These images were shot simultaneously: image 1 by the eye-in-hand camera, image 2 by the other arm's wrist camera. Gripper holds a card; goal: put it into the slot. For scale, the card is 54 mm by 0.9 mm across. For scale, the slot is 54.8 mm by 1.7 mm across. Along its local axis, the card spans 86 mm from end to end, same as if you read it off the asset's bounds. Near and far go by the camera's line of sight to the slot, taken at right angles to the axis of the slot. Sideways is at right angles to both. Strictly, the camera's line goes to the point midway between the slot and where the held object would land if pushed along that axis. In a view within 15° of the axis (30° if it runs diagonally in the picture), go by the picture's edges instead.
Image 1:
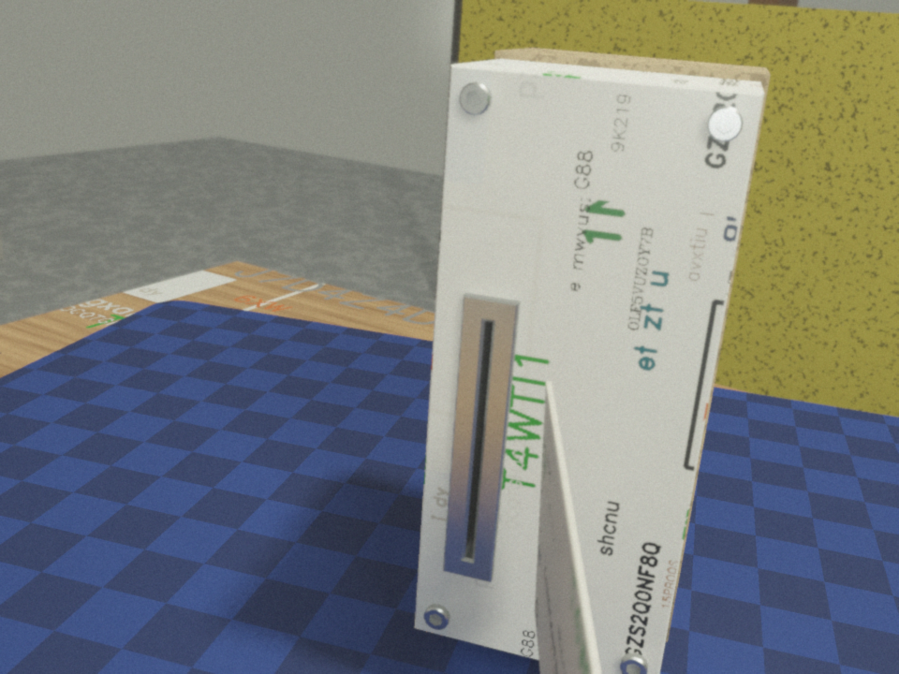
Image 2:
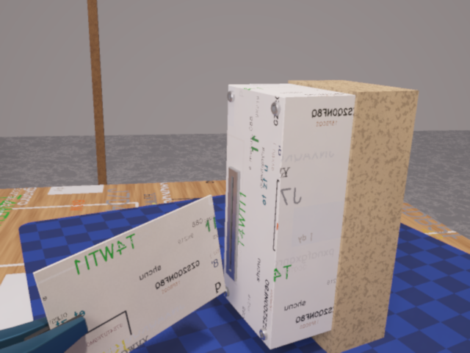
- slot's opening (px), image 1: (477, 446)
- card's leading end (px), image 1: (542, 504)
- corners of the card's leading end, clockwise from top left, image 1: (545, 387), (550, 387), (539, 605), (534, 605)
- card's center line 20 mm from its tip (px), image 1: (551, 579)
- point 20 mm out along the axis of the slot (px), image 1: (448, 491)
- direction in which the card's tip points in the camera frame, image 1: [0.00, -0.47, 0.88]
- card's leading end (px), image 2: (218, 244)
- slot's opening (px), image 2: (231, 225)
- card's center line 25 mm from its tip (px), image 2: (179, 265)
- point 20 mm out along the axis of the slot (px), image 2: (197, 230)
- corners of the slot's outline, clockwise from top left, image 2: (231, 178), (233, 179), (230, 269), (229, 268)
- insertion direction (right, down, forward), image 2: [0.89, -0.10, 0.45]
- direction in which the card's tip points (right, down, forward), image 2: [0.71, -0.31, 0.63]
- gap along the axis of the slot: 15.2 mm
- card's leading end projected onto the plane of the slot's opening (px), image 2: (245, 239)
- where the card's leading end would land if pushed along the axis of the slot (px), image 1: (557, 468)

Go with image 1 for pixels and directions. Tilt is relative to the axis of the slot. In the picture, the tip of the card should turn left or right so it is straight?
right

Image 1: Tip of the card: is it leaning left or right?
Left.

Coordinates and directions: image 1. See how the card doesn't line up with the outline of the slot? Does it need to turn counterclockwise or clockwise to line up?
clockwise

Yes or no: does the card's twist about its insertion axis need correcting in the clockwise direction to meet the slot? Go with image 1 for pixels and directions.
Yes

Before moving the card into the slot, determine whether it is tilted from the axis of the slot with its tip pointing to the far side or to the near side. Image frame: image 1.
near side

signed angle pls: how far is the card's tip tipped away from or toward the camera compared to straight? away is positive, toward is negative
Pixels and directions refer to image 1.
-2°

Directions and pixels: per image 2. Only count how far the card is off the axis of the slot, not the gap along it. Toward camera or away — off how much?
14.7 mm toward the camera.

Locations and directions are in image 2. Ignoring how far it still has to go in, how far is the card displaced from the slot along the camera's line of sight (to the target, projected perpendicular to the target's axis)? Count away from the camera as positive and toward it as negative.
-14.7 mm
